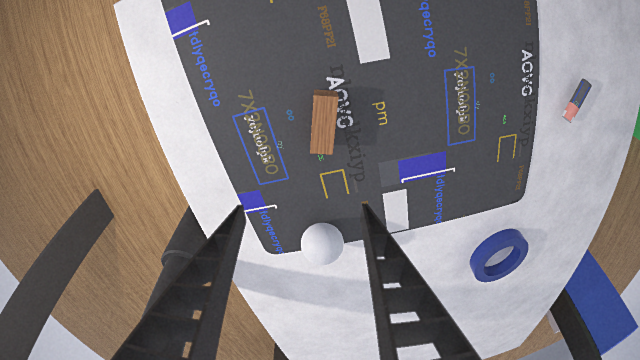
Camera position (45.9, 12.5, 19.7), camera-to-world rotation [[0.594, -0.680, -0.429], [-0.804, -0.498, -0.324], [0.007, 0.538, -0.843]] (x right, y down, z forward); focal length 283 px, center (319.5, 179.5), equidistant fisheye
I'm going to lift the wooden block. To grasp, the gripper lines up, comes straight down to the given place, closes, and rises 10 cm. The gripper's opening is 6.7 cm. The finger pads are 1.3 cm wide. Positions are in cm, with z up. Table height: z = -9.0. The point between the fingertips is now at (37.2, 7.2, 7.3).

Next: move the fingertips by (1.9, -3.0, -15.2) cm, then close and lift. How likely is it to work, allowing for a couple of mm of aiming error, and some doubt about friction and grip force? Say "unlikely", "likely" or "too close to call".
too close to call
